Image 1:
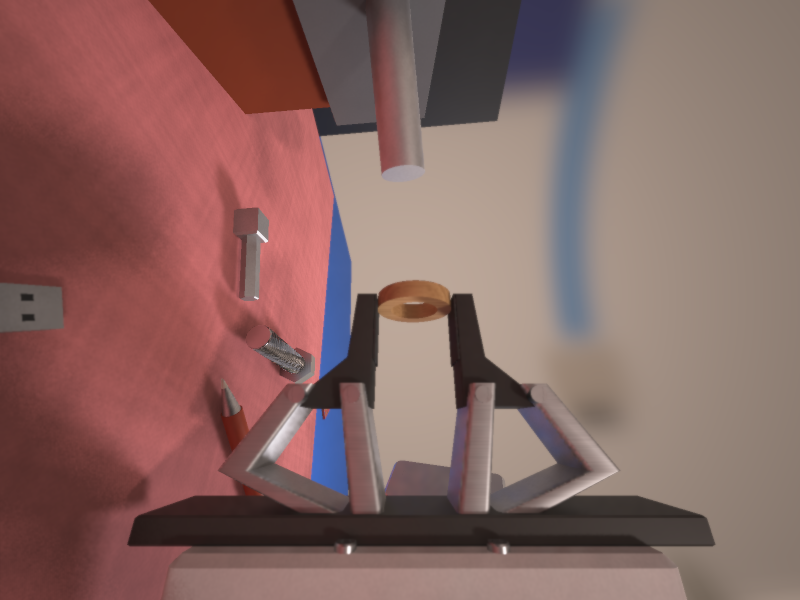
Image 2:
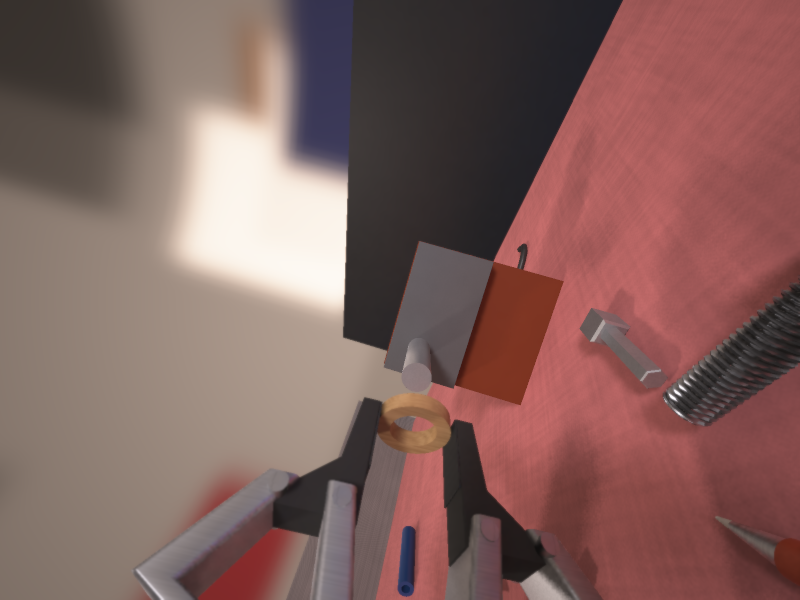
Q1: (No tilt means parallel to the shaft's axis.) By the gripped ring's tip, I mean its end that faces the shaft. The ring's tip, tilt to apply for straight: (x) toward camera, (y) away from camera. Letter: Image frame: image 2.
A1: y
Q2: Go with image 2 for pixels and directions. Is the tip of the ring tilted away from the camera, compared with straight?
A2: No
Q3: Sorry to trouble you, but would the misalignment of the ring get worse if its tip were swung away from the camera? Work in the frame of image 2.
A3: No
